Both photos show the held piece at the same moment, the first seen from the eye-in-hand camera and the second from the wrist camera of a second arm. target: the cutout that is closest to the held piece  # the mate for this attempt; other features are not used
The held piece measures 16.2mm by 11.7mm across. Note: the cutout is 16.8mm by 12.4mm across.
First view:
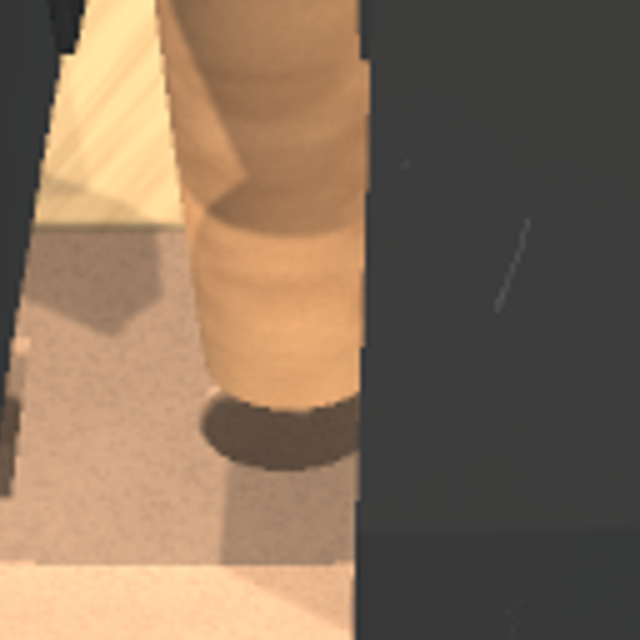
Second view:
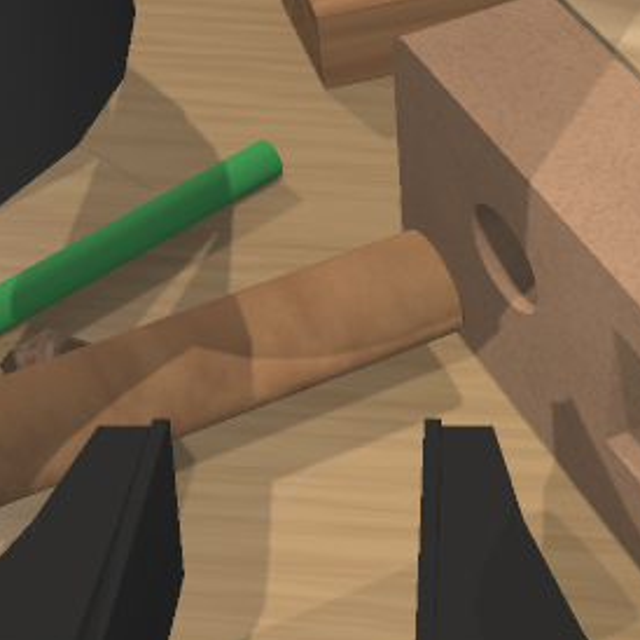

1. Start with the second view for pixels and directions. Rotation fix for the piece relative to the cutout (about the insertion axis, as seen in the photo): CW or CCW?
CCW
